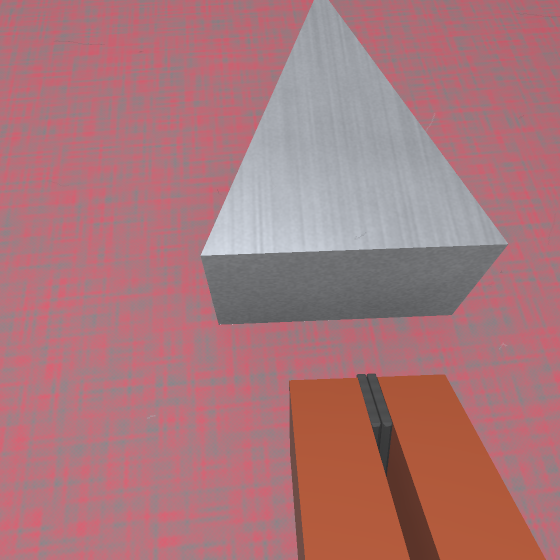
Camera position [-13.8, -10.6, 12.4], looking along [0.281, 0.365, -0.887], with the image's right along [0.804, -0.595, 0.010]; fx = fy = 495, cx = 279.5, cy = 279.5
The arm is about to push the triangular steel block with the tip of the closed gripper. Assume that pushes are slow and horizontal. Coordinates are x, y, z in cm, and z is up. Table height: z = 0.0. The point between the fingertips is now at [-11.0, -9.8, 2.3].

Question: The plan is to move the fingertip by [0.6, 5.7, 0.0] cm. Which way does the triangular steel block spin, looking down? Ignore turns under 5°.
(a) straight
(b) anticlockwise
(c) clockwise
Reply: c
